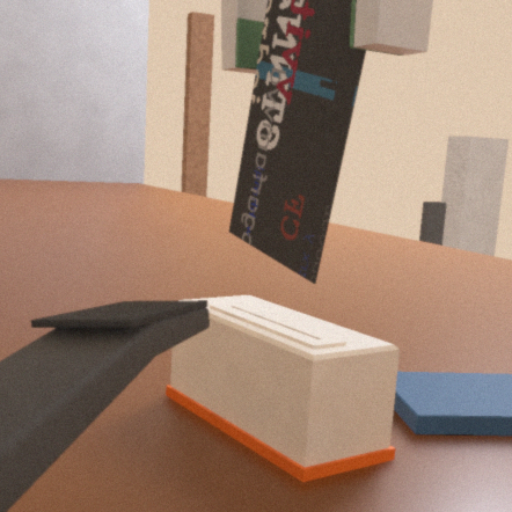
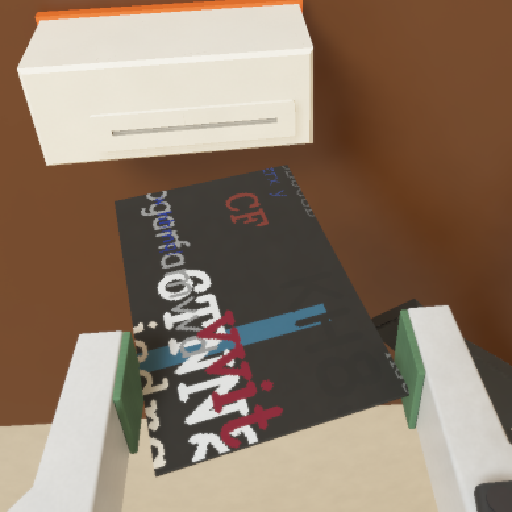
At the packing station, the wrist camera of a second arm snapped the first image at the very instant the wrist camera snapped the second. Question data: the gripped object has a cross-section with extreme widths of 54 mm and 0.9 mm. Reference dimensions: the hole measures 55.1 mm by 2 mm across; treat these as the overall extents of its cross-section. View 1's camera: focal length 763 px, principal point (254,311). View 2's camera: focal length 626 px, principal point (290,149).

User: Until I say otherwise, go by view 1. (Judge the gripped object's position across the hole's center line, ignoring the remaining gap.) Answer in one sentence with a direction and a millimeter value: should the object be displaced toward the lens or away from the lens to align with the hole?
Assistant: It should be displaced 4.4 mm away from the lens.
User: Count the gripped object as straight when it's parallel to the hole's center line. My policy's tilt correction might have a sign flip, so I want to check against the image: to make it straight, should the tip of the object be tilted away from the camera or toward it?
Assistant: The tip should be tilted toward the camera.
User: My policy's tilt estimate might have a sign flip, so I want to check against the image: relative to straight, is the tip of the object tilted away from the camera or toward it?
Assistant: The tip is tilted away from the camera.
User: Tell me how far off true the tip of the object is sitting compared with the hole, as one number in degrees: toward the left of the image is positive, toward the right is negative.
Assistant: 7°
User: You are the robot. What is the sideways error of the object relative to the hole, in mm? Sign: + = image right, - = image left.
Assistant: -2.7 mm
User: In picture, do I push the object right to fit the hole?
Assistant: Yes
